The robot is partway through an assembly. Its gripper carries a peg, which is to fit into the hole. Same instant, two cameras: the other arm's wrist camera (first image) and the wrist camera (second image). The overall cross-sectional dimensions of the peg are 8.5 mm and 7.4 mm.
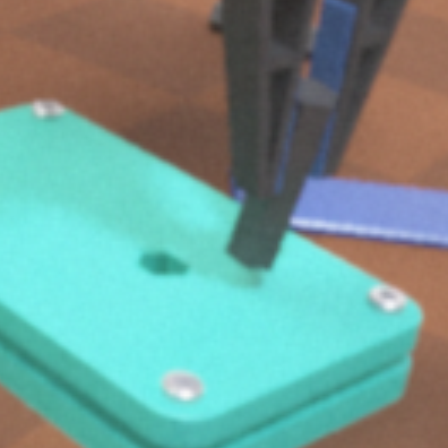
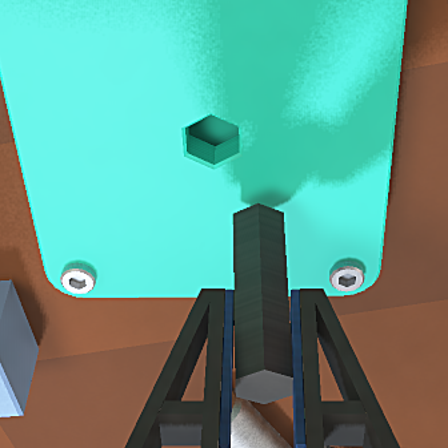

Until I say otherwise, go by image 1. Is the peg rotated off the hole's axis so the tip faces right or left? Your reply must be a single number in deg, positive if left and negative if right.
8
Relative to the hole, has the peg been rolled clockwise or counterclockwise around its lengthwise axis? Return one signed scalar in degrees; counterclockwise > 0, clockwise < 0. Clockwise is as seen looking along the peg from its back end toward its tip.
-1
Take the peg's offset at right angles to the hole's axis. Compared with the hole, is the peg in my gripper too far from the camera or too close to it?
It's too close to the camera.
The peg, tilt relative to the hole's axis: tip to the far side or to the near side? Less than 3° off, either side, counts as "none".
far side
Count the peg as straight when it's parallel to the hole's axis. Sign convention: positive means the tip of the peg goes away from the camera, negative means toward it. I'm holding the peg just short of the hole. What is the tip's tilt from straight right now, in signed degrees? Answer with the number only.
4
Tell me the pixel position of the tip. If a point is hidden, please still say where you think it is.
(251, 254)
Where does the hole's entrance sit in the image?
(163, 262)
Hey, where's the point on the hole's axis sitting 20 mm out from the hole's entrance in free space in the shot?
(182, 143)
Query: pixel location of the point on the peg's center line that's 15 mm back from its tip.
(282, 170)
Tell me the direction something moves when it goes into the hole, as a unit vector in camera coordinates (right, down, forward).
[-0.09, 0.91, 0.40]
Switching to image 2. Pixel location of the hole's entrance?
(212, 142)
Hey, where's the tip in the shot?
(258, 222)
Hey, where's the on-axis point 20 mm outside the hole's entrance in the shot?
(206, 233)
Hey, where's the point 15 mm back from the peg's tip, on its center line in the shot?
(261, 304)
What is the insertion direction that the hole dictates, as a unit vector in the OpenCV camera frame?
[0.00, -0.67, 0.74]
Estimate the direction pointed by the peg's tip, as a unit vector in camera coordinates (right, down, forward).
[-0.03, -0.78, 0.63]
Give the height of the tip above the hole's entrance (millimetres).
5.0
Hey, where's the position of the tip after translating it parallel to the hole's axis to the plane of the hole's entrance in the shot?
(258, 201)
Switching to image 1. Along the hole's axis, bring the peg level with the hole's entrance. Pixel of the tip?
(245, 284)
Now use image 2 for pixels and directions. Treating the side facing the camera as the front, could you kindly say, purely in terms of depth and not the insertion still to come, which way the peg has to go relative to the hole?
Toward the front
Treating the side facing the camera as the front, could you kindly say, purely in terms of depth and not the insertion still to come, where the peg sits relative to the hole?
Behind it
